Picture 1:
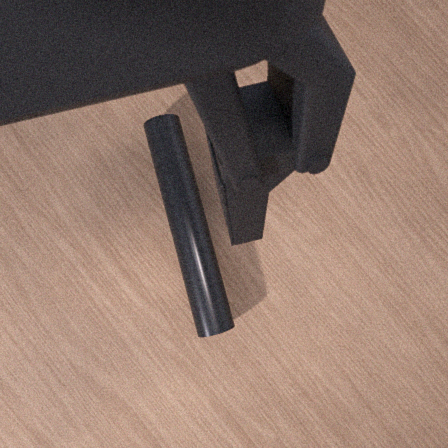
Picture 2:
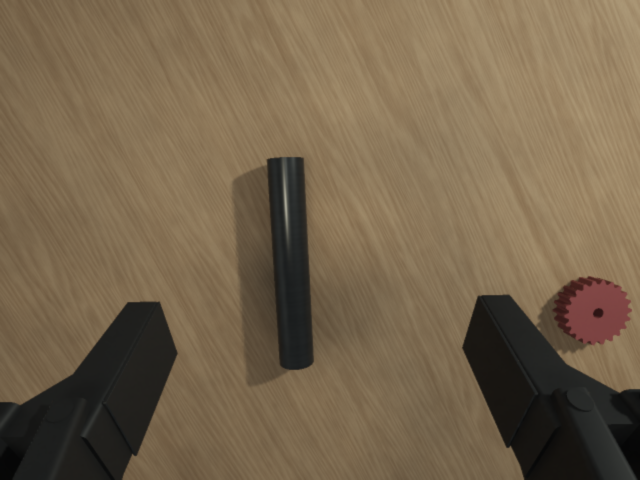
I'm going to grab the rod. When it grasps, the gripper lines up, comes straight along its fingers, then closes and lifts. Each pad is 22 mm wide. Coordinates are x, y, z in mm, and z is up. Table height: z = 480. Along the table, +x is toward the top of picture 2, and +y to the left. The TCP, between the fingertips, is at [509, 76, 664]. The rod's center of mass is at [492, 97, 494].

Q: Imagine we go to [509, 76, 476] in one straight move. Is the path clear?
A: No
